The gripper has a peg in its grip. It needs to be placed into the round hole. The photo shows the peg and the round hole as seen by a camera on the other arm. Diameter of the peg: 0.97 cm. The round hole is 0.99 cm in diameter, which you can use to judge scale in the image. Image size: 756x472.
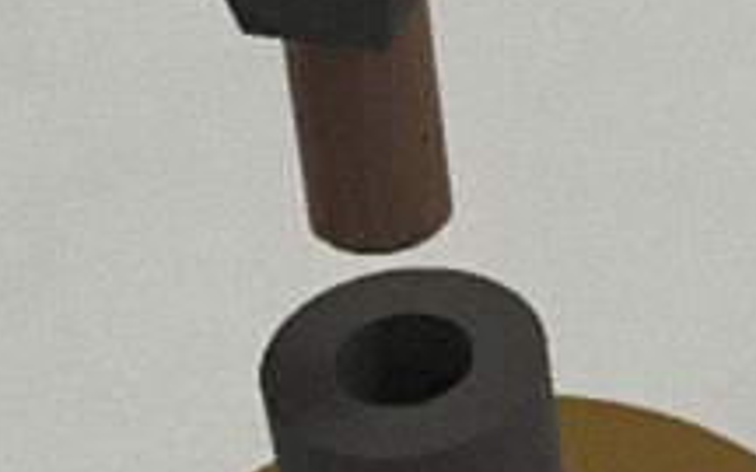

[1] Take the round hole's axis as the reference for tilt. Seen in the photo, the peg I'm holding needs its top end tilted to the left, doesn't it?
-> Yes
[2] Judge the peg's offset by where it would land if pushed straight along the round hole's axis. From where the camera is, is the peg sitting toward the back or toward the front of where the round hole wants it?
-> front
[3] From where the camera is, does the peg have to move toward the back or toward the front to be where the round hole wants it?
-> back
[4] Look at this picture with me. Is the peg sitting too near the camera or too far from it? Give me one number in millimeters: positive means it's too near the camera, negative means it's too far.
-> +0.7 mm
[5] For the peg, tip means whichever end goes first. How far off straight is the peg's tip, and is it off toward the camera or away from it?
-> 10.3°, toward the camera
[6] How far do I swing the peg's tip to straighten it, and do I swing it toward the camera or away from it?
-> 10.3°, away from the camera
